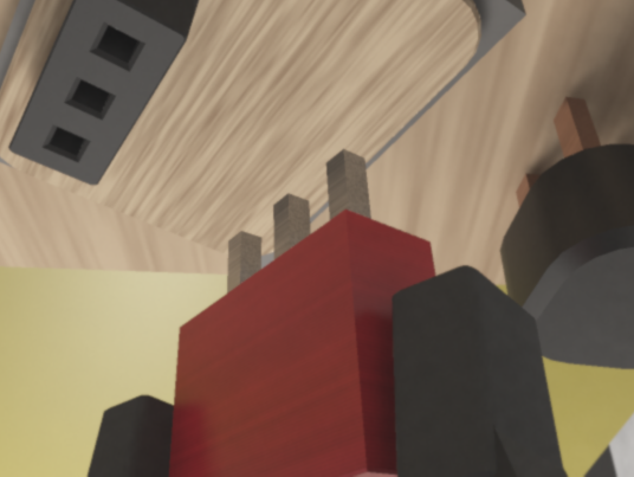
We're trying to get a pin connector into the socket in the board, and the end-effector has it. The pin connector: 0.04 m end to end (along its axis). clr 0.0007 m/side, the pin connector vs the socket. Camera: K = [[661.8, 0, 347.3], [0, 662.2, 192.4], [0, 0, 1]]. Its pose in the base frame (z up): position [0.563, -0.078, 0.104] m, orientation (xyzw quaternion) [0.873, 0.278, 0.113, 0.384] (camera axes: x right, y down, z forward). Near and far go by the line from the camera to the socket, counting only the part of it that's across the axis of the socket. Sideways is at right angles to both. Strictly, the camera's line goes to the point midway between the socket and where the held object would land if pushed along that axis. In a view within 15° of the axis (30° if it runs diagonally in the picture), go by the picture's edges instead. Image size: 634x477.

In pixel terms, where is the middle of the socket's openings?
(89, 99)

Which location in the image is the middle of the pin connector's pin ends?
(291, 202)

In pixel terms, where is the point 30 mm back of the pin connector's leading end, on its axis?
(297, 420)

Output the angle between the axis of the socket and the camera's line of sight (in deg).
44.2°

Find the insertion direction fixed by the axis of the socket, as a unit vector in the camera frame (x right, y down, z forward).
[0.02, -0.73, 0.68]

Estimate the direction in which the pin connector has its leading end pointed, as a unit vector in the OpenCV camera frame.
[-0.07, -0.83, 0.55]

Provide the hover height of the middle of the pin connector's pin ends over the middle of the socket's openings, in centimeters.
1.95 cm

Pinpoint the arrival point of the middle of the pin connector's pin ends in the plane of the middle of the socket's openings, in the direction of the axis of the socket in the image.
(300, 112)

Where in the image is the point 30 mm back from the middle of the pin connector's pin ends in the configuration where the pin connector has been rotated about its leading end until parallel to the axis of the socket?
(271, 406)

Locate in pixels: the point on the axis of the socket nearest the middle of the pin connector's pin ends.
(50, 189)

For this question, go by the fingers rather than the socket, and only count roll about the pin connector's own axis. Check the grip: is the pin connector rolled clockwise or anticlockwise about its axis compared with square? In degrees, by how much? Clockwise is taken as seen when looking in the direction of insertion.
Anticlockwise, 11.3°

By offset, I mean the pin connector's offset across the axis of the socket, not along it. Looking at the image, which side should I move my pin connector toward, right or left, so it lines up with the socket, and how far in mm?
Left, 31.9 mm

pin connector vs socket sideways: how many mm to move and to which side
31.9 mm, left

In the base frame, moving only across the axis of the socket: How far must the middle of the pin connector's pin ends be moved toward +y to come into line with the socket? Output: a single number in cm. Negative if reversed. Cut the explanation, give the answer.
-1.72

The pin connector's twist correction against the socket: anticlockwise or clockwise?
The twist correction is anticlockwise.

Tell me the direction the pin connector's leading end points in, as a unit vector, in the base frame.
[-0.16, 0.08, -0.98]

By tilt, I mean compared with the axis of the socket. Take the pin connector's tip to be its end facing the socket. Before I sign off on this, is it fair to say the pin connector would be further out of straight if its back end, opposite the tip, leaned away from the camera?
Yes

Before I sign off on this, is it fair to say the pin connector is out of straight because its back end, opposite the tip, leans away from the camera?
Yes

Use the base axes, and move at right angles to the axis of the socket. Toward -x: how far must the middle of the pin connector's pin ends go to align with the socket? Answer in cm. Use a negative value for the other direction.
2.85

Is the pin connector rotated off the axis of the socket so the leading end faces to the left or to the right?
Left

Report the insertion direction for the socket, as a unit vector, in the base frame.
[0.00, 0.00, -1.00]
